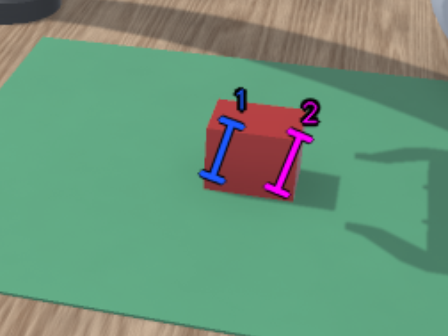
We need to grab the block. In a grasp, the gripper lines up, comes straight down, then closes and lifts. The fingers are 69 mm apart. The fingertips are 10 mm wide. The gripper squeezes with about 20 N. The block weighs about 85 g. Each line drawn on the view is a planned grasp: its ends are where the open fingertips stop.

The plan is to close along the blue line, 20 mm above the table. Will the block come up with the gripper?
Yes.
